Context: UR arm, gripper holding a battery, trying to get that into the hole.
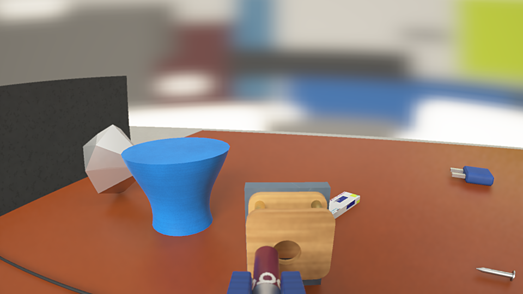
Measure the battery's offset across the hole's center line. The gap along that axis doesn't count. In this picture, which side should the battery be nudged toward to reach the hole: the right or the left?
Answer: It should be nudged toward the right.
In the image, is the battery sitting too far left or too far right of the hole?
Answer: Left
